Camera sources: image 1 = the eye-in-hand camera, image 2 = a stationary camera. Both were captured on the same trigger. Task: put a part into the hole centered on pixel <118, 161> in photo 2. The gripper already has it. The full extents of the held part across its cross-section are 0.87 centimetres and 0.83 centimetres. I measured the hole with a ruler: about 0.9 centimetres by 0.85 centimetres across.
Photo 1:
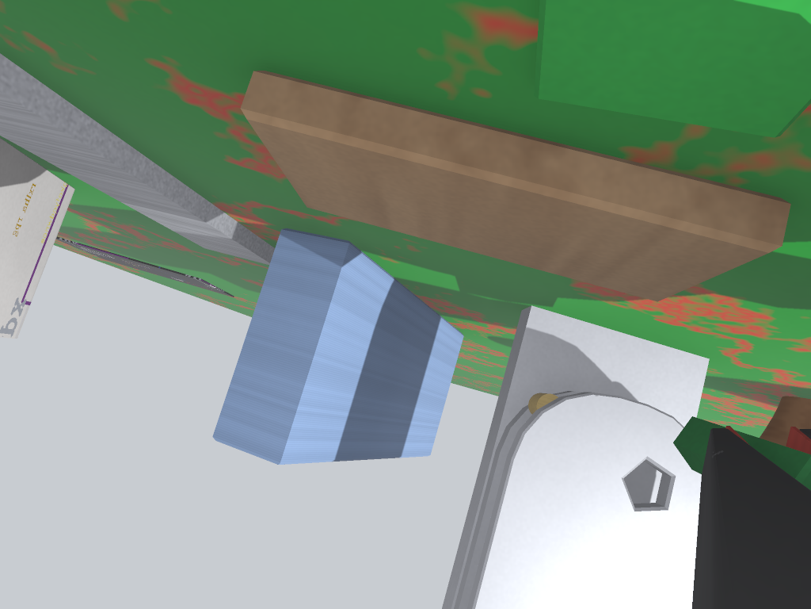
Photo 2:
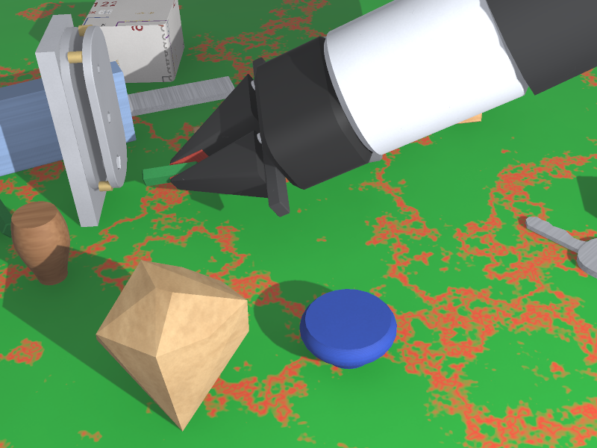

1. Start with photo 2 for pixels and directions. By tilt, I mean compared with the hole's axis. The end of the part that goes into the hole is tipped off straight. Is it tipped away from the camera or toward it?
away
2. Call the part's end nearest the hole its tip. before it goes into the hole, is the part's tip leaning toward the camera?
no
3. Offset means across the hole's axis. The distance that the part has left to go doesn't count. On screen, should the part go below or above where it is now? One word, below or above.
above
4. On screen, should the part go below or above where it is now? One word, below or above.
above
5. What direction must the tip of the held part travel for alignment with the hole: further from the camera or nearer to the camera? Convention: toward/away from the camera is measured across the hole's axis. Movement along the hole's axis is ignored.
nearer
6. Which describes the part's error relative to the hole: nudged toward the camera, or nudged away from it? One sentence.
It's nudged away from the camera.
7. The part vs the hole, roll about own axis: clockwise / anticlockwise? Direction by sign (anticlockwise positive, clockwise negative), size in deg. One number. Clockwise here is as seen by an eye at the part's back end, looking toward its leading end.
+16
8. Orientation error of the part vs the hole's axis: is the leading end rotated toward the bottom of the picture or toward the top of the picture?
down
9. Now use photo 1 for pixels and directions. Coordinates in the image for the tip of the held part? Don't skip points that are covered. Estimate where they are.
(698,442)
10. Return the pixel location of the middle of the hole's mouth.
(649,486)
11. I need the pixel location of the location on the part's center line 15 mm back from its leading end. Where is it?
(756,465)
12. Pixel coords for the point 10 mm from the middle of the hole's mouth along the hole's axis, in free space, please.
(678,497)
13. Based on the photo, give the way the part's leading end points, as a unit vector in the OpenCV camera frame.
[-0.02, 0.02, 1.00]
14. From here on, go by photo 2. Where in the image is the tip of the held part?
(144,177)
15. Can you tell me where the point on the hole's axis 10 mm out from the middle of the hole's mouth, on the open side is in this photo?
(139,160)
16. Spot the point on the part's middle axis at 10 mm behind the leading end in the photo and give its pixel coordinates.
(163,174)
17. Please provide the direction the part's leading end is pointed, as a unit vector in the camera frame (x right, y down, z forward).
[-0.99, 0.15, 0.06]
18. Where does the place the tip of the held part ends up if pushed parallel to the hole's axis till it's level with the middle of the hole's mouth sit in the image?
(121,178)
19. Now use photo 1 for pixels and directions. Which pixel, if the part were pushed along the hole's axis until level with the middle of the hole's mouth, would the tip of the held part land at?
(665,435)
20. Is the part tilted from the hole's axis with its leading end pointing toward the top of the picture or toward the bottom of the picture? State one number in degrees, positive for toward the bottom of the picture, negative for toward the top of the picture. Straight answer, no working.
-6
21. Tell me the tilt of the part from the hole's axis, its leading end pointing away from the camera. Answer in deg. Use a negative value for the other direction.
0
